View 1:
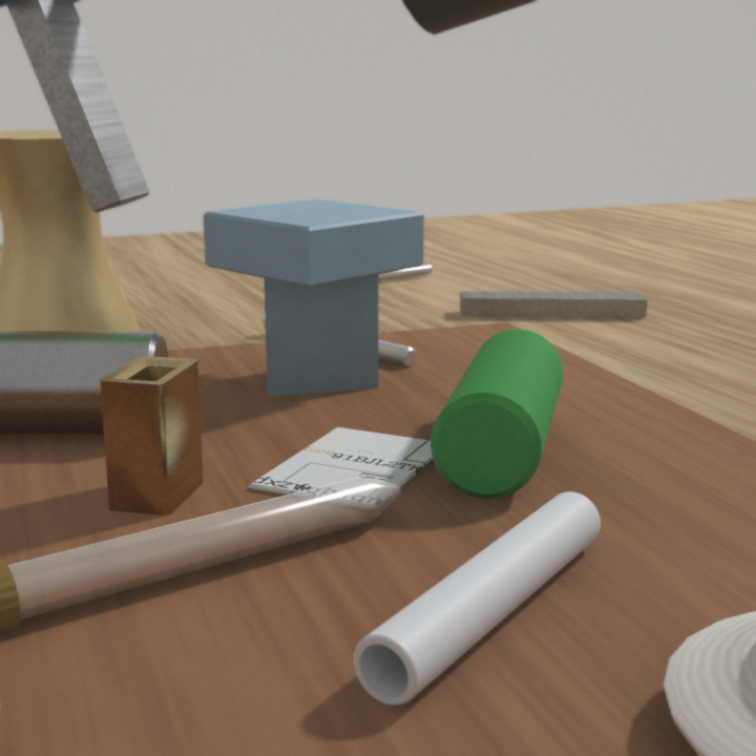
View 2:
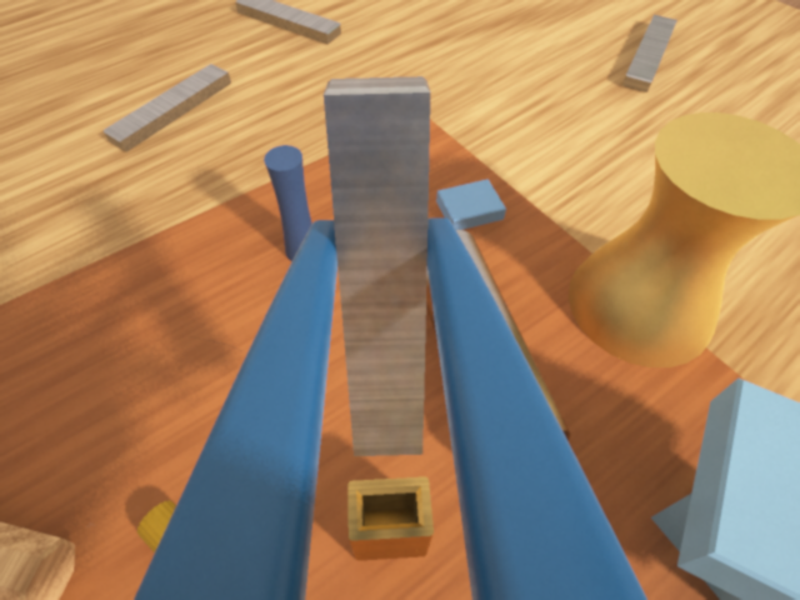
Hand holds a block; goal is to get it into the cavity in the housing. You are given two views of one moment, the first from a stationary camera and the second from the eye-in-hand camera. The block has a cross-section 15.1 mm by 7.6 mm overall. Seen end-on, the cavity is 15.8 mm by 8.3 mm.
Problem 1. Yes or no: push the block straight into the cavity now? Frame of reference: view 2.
No. Swing the block's upper end 21 degrees toward the bottom of the picture, pivoting on its tip. Move the block 0.44 cm toward the bottom of the picture. Then slide it straight in.

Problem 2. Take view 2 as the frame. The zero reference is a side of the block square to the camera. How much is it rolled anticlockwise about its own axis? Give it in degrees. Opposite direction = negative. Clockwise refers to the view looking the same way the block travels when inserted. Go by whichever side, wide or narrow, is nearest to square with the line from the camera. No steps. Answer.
0
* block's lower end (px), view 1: (122, 204)
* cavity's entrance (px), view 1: (150, 369)
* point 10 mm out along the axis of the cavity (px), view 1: (148, 329)
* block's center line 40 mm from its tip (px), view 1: (53, 34)
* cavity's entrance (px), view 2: (389, 507)
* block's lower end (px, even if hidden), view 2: (388, 443)
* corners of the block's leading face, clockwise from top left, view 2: (358, 433), (417, 432), (419, 454), (357, 455)
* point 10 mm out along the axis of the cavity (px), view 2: (389, 498)
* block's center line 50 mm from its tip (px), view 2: (382, 251)
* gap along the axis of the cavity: 3.94 cm
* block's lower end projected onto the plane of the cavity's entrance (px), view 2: (388, 491)
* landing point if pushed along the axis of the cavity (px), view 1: (133, 368)

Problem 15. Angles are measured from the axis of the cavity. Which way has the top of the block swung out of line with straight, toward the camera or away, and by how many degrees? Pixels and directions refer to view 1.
Away from the camera, 9°

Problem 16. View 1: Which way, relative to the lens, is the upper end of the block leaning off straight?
Away from the lens
